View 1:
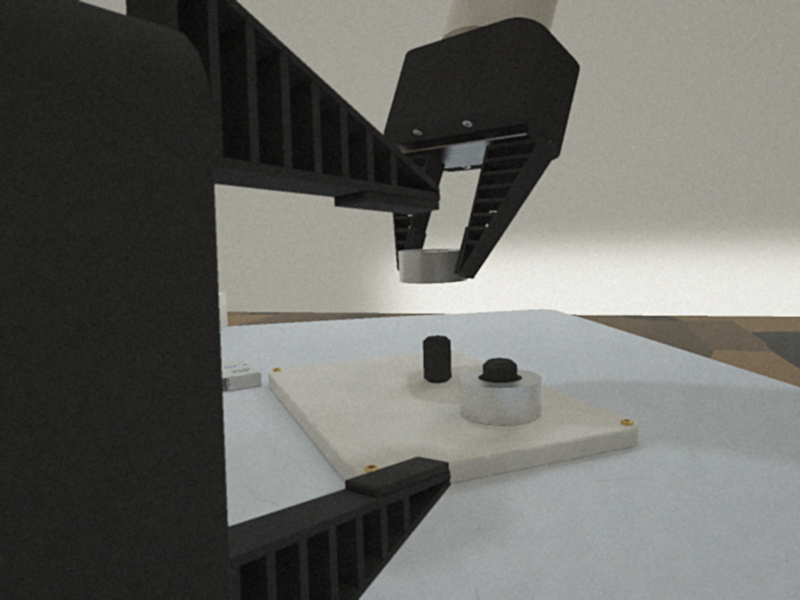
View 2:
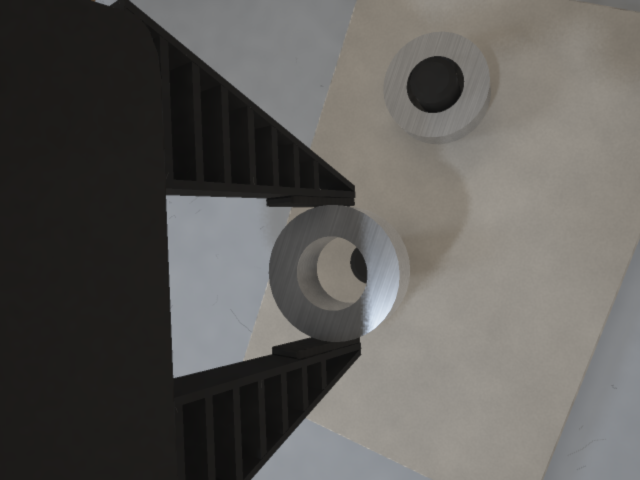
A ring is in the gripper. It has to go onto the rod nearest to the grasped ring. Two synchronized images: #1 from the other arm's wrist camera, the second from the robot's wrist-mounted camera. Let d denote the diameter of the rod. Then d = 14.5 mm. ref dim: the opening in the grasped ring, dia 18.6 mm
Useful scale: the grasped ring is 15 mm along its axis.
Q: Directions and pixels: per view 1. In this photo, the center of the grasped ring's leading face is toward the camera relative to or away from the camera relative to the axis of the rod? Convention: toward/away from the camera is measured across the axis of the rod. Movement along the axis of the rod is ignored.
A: toward
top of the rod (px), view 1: [436, 337]
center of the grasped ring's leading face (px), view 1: [433, 280]
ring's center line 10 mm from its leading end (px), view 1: [433, 260]
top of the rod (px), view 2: [369, 263]
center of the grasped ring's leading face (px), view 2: [348, 269]
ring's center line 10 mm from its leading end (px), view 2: [337, 271]
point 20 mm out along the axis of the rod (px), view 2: [353, 266]
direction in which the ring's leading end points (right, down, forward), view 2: [0.33, -0.02, 0.94]
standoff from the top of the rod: 28.8 mm
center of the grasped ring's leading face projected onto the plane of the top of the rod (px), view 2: [372, 263]
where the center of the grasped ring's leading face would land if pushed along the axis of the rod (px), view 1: [435, 337]
